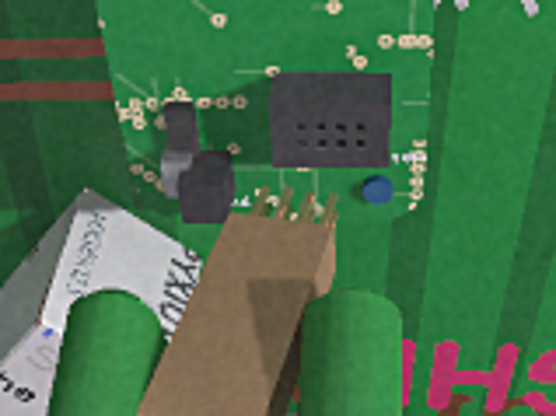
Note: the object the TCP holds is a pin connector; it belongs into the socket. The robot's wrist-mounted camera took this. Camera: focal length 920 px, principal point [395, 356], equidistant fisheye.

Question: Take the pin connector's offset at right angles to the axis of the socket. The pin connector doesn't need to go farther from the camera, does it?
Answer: Yes, it does.

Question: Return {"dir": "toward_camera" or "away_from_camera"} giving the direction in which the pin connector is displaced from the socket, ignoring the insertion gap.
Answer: {"dir": "toward_camera"}

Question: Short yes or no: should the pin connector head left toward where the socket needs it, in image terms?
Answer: No

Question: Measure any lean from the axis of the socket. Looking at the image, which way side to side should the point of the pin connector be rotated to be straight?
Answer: Left

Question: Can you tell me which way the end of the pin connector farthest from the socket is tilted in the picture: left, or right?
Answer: Left

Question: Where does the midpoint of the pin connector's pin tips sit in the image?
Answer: [300, 200]

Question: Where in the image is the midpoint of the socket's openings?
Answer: [330, 136]

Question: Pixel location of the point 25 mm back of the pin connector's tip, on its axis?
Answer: [228, 375]

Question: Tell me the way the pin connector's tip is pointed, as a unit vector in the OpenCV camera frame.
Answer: [0.20, -0.76, 0.62]

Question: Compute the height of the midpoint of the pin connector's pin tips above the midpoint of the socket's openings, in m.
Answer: 0.019 m

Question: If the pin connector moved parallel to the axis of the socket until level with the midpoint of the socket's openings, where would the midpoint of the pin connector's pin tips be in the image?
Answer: [313, 99]

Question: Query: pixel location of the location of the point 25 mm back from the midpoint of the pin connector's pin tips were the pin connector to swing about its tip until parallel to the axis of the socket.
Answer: [280, 380]

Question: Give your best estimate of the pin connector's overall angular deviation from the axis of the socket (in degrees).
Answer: 11.4 degrees
